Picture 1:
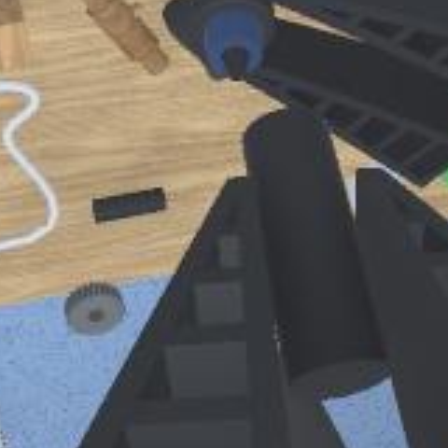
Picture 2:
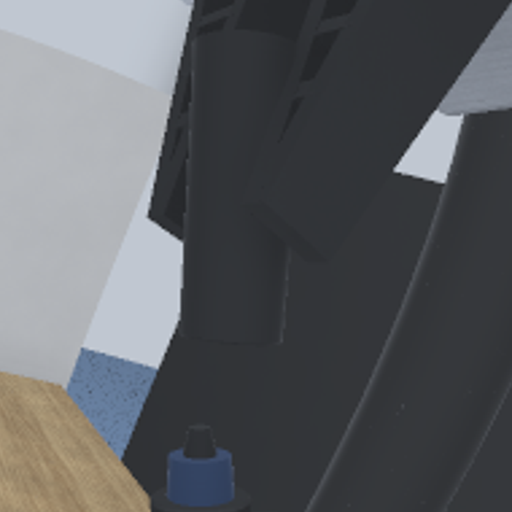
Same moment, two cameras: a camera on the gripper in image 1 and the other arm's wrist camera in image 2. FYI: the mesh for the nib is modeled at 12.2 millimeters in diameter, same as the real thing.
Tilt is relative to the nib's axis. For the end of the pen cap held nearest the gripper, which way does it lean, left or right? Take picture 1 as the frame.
right

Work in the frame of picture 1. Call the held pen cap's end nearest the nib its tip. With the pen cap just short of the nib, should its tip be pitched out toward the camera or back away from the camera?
Out toward the camera

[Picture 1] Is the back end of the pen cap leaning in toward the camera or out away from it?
toward

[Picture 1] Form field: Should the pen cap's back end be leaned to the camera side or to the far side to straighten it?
The back end should be leaned 3° to the far side.

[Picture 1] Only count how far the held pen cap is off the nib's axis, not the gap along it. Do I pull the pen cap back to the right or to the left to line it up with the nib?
left
